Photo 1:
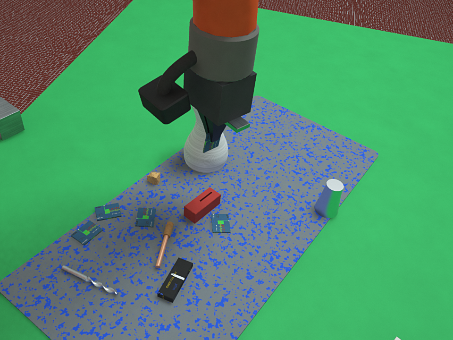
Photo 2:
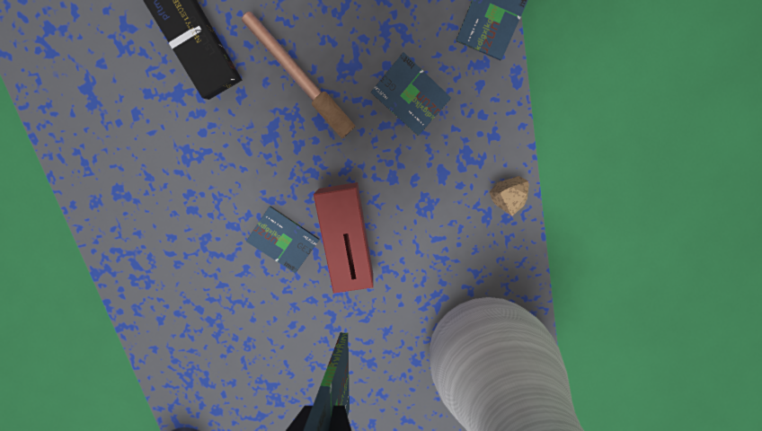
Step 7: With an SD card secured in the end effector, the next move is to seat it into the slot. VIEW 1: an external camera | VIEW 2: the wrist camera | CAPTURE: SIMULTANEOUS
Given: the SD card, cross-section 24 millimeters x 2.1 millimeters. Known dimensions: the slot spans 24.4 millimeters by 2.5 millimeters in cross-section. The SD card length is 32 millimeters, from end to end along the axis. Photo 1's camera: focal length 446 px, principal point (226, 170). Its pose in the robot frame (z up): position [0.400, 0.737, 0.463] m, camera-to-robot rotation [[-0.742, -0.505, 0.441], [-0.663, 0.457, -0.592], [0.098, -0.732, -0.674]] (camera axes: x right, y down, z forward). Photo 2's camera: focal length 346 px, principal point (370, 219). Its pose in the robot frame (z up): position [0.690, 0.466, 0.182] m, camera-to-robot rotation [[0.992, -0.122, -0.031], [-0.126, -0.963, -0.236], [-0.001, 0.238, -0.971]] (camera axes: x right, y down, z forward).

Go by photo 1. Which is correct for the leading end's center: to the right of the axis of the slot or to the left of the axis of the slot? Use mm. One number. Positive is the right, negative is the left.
0.1

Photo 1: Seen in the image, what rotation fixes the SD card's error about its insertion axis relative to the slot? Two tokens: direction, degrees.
anticlockwise 9.1

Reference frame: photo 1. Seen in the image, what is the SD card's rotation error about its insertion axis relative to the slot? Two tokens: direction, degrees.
clockwise 9.1

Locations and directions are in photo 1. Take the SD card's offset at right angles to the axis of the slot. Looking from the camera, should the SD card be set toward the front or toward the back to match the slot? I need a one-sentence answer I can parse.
It should be set toward the front.

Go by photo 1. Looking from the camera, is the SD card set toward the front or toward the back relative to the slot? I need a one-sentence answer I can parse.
It is set toward the back.

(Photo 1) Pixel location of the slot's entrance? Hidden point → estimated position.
(205, 196)

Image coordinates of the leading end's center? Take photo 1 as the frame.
(210, 149)

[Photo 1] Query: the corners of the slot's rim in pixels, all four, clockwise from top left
(199, 200), (211, 191), (212, 192), (200, 201)

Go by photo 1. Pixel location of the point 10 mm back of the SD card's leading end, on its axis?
(211, 143)

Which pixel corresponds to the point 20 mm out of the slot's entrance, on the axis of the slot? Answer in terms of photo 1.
(206, 186)

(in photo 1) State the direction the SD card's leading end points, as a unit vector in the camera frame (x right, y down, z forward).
[-0.19, 0.66, 0.73]

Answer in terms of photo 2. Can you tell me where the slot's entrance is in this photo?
(349, 256)

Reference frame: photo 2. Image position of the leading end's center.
(345, 371)

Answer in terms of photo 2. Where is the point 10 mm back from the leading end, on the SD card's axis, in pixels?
(337, 399)

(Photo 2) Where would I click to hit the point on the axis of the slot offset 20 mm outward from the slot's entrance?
(347, 272)

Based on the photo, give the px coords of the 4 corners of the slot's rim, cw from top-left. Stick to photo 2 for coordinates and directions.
(343, 234), (348, 233), (356, 279), (351, 279)

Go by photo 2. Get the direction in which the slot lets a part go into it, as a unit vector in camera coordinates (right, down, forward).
[0.00, -0.24, 0.97]

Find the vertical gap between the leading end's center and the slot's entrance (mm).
81.4

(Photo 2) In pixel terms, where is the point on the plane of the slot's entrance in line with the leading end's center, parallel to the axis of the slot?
(356, 263)

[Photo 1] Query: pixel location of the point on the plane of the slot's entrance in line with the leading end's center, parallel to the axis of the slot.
(206, 194)
